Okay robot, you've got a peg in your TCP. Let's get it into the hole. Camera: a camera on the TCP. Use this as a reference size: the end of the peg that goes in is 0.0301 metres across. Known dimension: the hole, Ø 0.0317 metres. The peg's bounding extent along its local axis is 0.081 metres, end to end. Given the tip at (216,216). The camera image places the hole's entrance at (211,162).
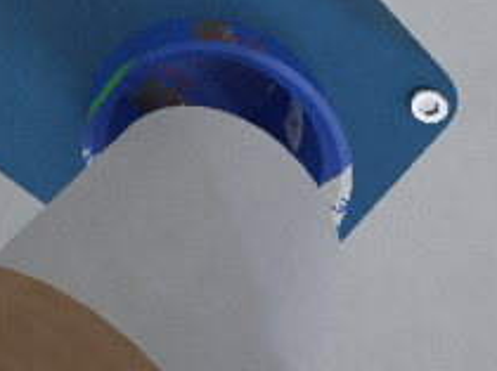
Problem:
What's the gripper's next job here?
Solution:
Tilt the peg's back end 19 degrees right and 12 degrees away from the camera, pivoting on its tip. Move the peg 1 mm right and 1 mm away from the camera. Then guide it straight in.
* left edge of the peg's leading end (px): (124,206)
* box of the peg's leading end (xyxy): [122, 116, 325, 322]
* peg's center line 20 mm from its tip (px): (169,295)
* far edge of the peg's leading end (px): (229,319)
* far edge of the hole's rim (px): (229,259)
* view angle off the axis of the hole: 32 degrees
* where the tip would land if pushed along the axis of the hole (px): (205,156)
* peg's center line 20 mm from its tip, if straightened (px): (238,339)
